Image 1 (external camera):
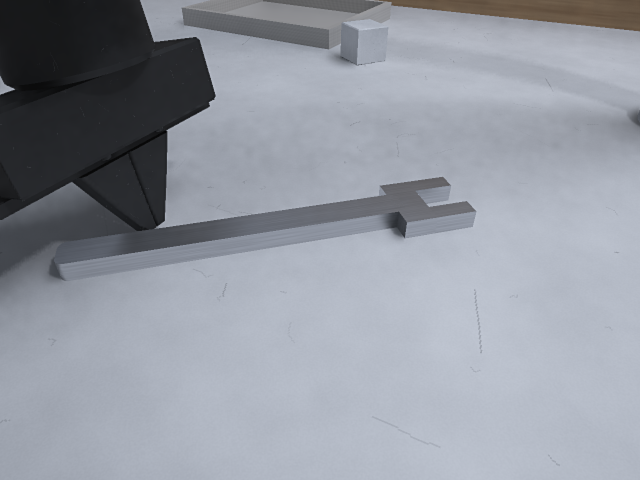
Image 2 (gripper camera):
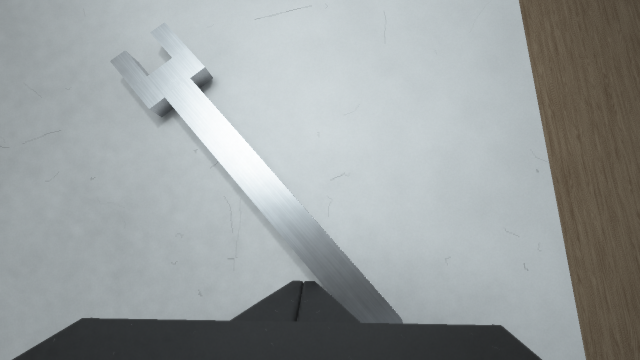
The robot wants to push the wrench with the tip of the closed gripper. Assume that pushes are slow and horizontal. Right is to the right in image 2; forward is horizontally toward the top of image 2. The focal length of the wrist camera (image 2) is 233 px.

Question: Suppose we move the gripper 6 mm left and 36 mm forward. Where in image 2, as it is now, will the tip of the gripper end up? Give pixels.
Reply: (293, 218)

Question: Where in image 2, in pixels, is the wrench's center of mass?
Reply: (241, 160)

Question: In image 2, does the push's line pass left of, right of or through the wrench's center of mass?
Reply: Right of it

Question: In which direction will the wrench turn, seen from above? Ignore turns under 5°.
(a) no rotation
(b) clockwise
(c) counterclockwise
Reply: c

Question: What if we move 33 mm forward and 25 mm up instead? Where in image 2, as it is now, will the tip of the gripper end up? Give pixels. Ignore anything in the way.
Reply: (299, 225)

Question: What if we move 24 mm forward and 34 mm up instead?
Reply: (297, 248)

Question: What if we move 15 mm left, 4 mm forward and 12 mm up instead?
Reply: (268, 287)

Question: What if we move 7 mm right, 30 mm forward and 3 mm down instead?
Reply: (317, 229)

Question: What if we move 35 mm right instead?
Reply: (373, 291)
